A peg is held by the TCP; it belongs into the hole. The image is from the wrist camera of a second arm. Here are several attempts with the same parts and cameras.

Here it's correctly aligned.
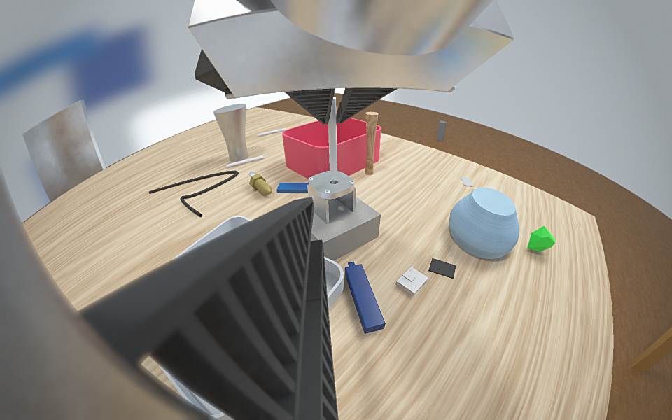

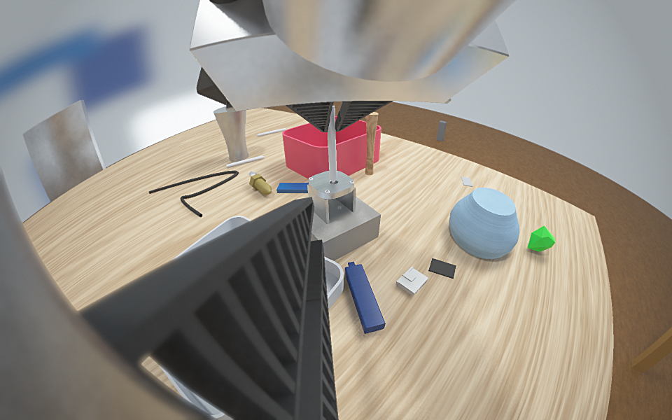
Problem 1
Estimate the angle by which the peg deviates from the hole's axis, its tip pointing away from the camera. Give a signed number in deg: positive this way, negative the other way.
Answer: -4
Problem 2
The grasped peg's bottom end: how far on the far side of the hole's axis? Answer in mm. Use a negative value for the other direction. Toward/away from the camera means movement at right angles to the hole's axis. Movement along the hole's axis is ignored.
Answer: -2.1
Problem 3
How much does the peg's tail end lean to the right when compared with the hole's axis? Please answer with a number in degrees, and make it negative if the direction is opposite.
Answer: -1
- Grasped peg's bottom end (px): (333, 181)

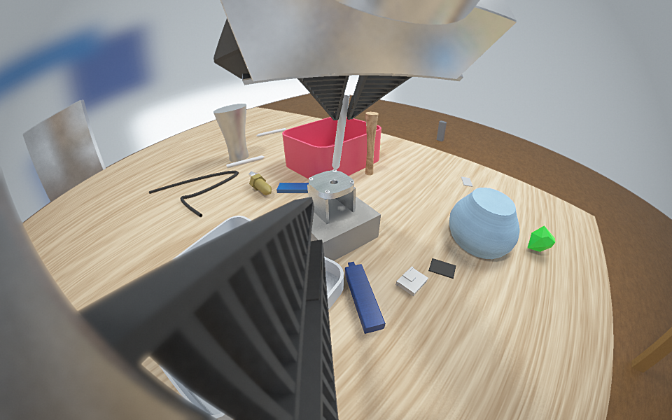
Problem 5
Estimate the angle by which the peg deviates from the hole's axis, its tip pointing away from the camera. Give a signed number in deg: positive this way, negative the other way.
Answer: -1
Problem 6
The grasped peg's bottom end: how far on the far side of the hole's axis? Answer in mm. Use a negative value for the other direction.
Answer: 3.3
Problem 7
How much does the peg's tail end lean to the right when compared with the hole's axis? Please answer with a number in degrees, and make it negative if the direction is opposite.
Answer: 8
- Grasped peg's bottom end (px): (335, 169)

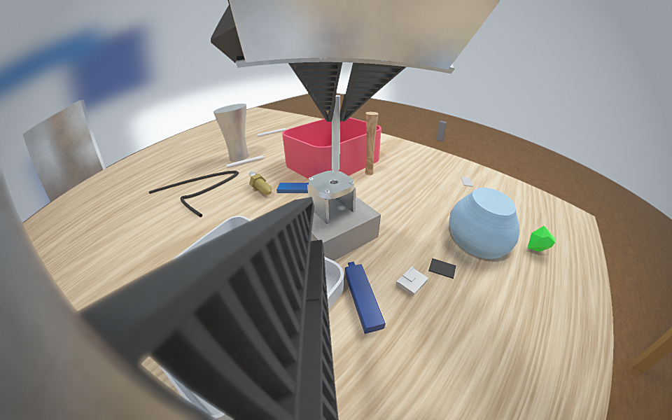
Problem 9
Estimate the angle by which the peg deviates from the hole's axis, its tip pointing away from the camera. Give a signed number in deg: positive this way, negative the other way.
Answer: -3
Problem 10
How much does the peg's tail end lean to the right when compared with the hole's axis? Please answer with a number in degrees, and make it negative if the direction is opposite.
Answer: 1
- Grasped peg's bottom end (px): (335, 172)
